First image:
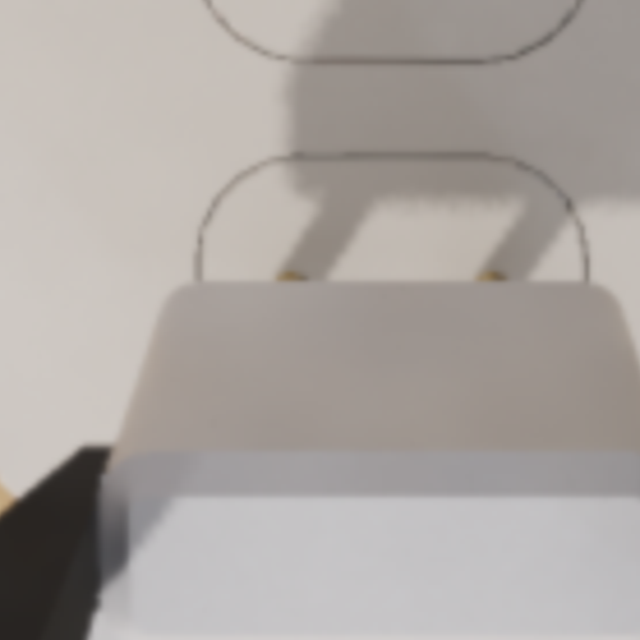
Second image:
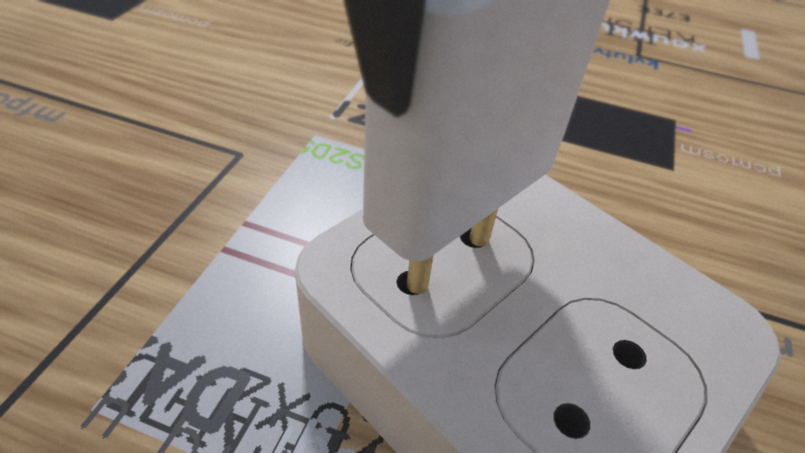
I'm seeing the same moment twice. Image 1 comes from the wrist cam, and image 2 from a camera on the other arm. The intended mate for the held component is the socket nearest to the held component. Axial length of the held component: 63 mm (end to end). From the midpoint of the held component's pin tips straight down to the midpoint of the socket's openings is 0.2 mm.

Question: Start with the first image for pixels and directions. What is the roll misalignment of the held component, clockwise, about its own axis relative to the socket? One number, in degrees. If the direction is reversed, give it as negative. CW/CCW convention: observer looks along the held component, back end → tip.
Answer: 0

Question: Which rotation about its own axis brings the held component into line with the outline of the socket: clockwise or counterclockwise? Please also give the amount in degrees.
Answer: 0°

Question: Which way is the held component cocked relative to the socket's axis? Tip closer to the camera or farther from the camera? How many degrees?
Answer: 0°

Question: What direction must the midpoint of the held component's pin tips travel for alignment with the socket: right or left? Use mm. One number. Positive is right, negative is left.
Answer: 0.1

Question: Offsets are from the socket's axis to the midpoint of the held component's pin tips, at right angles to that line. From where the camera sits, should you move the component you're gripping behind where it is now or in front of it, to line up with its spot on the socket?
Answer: Behind

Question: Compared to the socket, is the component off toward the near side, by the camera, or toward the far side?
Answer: Toward the near side, 1.4 mm.

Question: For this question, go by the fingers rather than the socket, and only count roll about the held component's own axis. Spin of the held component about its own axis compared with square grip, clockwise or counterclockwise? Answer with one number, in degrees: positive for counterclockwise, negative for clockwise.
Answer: 0

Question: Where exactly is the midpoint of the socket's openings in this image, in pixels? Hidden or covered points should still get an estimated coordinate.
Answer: (392, 306)

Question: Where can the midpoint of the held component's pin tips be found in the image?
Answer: (391, 292)

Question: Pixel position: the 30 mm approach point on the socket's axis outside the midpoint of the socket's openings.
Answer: (392, 415)

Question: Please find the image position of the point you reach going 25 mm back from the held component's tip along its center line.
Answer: (391, 379)

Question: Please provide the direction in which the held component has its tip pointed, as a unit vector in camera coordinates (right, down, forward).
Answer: [0.00, -0.17, 0.98]

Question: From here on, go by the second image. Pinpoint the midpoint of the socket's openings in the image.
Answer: (444, 259)

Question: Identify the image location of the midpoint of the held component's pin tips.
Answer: (449, 262)

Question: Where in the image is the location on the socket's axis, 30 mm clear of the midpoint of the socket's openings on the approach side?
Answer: (465, 144)

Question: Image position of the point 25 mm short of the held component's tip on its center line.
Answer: (468, 170)

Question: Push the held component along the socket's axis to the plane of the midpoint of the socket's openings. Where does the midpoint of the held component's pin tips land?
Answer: (449, 262)

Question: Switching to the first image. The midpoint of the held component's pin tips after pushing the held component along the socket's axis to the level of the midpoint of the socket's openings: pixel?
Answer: (391, 292)
